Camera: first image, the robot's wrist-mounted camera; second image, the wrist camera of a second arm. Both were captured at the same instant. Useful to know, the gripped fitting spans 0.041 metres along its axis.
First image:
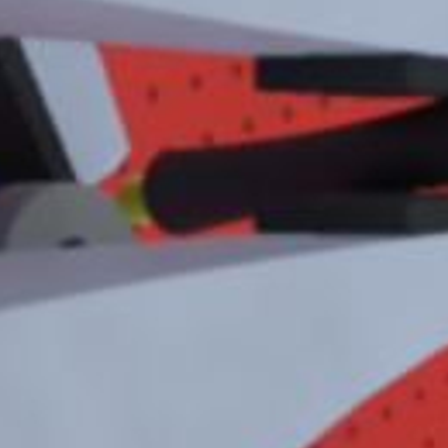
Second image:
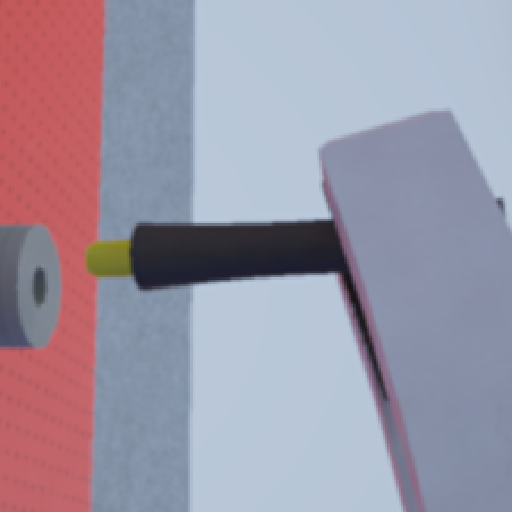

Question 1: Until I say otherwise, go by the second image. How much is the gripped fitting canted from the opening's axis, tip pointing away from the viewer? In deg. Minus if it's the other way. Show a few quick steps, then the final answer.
If it were straight, the gripped fitting would be seen about 72° from end-on
It's seen about 67° from end-on
Its tail end leans 72 - 67 = 5° toward the viewer, so its tip points away from the viewer
Answer: 5
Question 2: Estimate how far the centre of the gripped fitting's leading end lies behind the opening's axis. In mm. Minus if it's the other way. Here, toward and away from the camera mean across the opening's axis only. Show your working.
The second image: tip at (91, 259), opening at (40, 286)
The first image: tip at (132, 200), opening at (74, 263)
Let g be the gap along the axis, d the offset away from the second image's camera, and s the offset downward in the second image
s ≈ -2.9 mm
In the second image it looks 5.5 mm out along the axis: 0.94 g + 0.35 d = 5.5
In the first image it looks -5.3 mm across the axis (down is positive): 0.85 d + 0.53 s = -5.3
Solving: g = 7.5 mm, d = -4.4 mm
Answer: -4.4
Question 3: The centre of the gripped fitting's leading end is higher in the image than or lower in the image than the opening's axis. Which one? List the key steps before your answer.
Tip at (91, 259), opening at (40, 286)
Gap along the axis ≈ 7.5 mm
Pushed straight in, it lands at (26, 260)
Its miss has a component of 26.2 px toward the top of the picture
Scale that way ≈ 9.01 px/mm
Offset = 26.2 / 9.01 = 2.9 mm
Answer: higher
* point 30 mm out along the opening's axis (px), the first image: (319, 265)
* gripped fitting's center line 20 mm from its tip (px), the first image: (296, 170)
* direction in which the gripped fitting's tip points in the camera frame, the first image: [-0.77, 0.14, 0.63]
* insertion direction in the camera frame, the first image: [-0.77, 0.04, 0.63]
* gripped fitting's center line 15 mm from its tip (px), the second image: (227, 252)
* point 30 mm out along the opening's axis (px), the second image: (311, 286)
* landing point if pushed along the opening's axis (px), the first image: (77, 202)
